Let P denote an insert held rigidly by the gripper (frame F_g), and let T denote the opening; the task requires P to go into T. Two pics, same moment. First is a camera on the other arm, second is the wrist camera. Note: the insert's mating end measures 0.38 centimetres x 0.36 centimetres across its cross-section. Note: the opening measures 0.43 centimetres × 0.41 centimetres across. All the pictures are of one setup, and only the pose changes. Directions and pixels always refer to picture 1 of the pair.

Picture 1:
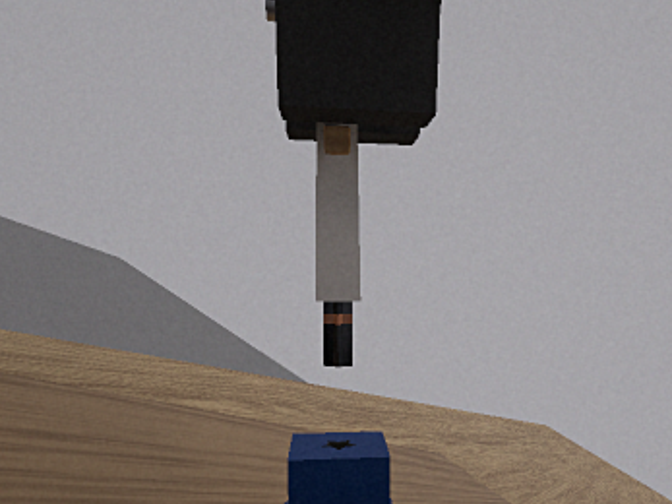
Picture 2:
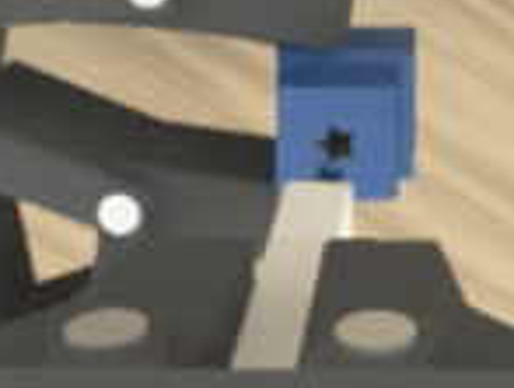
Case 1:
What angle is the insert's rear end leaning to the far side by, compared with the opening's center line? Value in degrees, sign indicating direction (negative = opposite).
0
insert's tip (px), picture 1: (338, 365)
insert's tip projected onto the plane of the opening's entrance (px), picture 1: (338, 444)

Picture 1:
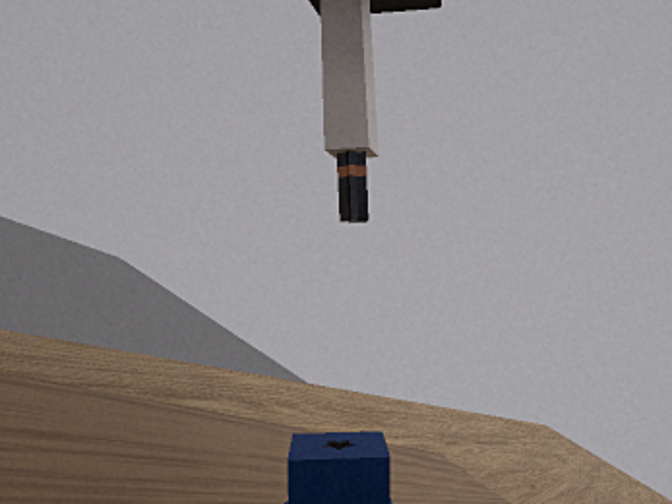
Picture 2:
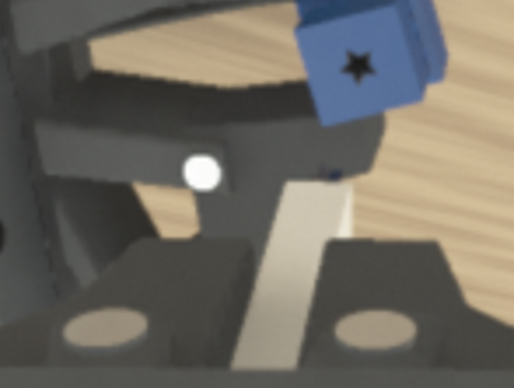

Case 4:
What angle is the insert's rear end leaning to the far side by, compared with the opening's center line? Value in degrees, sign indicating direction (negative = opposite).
4
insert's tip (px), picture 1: (355, 221)
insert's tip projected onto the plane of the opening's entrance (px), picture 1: (355, 443)
